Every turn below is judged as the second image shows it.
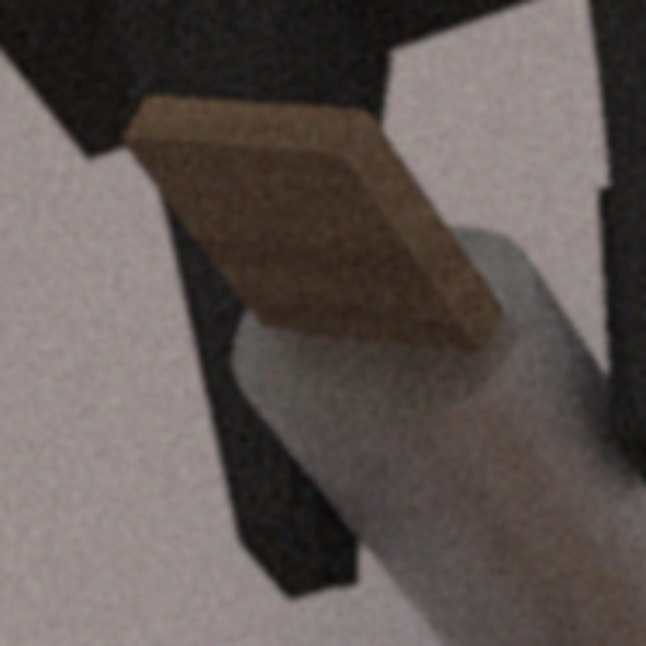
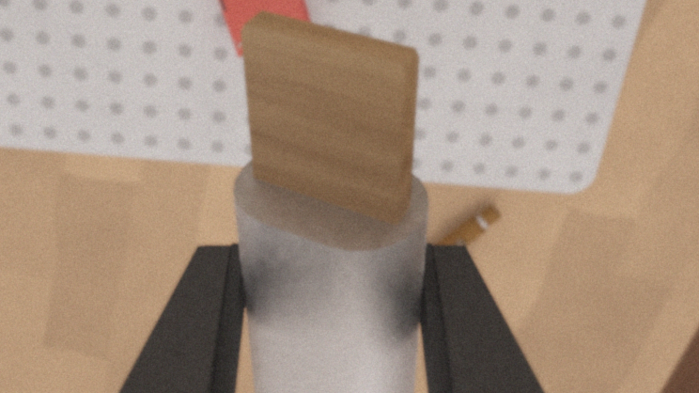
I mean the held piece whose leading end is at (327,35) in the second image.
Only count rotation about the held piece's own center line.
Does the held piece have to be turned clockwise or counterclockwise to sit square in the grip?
Counterclockwise
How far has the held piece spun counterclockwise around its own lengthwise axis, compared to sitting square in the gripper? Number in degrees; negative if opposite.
-28
